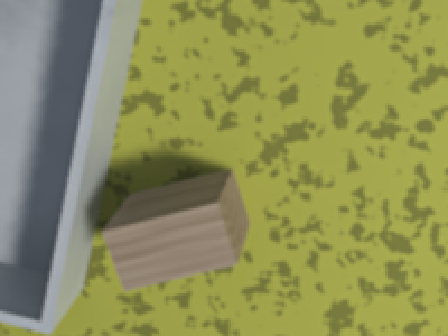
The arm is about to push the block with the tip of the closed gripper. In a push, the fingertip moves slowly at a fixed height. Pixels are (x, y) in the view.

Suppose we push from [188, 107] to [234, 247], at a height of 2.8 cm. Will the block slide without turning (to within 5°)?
No.
